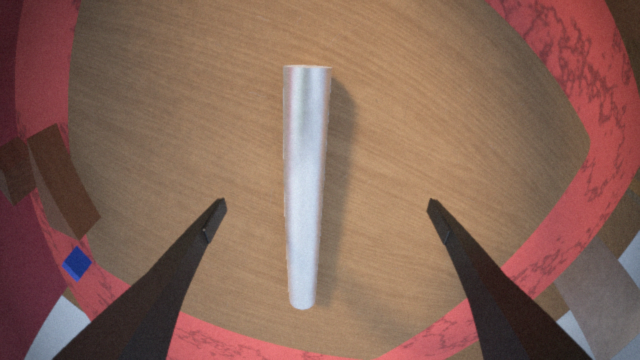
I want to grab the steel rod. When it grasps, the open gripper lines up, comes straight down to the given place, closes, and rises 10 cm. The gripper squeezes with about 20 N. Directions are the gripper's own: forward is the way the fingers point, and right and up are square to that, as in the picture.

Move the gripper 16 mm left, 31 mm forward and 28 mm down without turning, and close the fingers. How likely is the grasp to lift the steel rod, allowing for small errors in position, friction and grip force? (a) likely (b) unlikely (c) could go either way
a

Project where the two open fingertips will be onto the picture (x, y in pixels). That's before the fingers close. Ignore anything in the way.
(229, 211) and (378, 213)

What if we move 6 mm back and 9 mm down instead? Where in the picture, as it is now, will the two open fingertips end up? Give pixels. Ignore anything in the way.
(226, 227) and (427, 228)

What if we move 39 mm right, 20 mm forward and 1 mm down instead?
(309, 185) and (473, 184)

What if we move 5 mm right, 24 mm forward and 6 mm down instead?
(250, 189) and (418, 189)

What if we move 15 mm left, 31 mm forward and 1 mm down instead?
(221, 174) and (384, 175)
